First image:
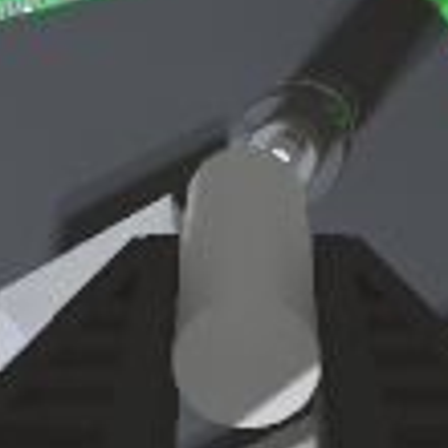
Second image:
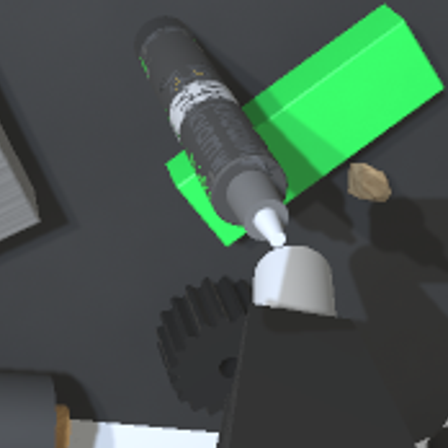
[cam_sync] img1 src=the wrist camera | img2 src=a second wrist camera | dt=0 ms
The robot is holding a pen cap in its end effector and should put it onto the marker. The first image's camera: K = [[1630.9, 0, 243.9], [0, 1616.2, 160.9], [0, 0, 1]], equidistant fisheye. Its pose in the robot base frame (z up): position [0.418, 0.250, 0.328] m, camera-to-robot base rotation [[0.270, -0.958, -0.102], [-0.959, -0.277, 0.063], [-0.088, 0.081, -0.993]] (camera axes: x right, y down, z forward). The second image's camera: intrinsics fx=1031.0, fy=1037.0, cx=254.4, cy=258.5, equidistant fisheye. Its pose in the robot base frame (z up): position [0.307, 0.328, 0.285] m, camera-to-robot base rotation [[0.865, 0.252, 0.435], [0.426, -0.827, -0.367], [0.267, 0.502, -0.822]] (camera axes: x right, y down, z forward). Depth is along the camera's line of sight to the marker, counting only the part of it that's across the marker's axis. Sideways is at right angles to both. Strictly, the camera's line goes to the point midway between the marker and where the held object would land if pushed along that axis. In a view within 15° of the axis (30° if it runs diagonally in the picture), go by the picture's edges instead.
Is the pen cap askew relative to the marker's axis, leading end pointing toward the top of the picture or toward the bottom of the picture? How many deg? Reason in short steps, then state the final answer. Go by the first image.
Leading end at (246, 200)
30 mm back along its center line: (246, 304)
If it were straight, that would be at (219, 231)
The difference has a component of 74.5 px toward the bottom of the picture
At about 9.72 px/mm, that's 74.5 / 9.72 = 7.7 mm
Its tail end leans asin(7.7 / 30) = 15° that way, so its leading end points toward the top of the picture
=> up, 15 degrees
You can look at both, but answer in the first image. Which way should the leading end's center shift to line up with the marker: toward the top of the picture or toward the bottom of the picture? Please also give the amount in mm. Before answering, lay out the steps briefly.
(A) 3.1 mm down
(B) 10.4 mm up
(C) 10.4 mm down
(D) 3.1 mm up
Leading end at (246, 200), marker at (276, 162)
Gap along the axis ≈ 18.1 mm
Pushed straight on, it lands at (258, 185)
Its miss has a component of 23.7 px toward the bottom of the picture
Scale that way ≈ 7.63 px/mm
Offset = 23.7 / 7.63 = 3.1 mm
=> D
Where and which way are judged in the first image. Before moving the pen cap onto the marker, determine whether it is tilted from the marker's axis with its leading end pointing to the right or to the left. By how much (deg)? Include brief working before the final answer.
Leading end at (246, 200)
30 mm back along its center line: (246, 304)
If it were straight, that would be at (219, 231)
The difference has a component of 25.3 px to the right
At about 9.88 px/mm, that's 25.3 / 9.88 = 2.6 mm
Its tail end leans asin(2.6 / 30) = 5° that way, so its leading end points to the left
=> left, 5 degrees
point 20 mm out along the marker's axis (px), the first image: (264, 175)
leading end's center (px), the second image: (292, 277)
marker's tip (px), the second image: (277, 239)
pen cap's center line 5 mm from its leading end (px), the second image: (293, 293)
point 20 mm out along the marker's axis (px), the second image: (309, 294)
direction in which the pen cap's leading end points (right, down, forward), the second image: [0.00, -0.55, 0.83]
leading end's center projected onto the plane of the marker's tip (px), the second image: (265, 228)
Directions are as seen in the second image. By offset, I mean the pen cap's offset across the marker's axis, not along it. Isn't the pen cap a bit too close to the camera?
Yes
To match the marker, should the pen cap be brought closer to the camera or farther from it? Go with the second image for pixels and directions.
Farther
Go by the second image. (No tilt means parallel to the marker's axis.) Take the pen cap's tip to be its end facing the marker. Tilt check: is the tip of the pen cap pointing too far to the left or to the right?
right
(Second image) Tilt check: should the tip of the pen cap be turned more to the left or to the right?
left
